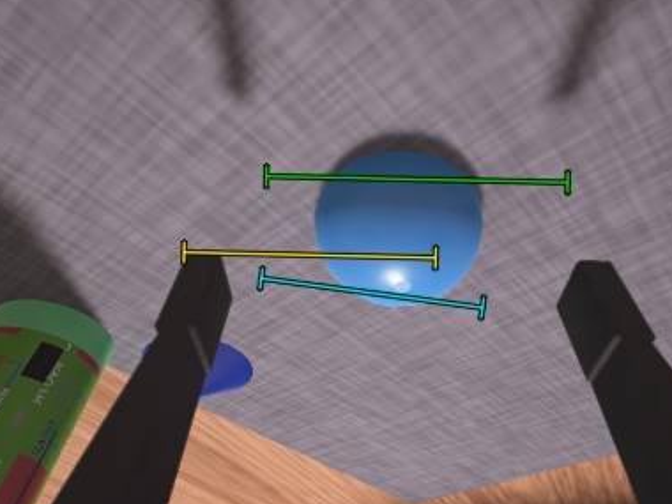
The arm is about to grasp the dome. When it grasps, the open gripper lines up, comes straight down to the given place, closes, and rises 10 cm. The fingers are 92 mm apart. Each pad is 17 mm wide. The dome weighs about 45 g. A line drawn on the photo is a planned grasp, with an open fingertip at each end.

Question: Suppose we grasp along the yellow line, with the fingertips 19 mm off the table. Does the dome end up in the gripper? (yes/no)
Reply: no
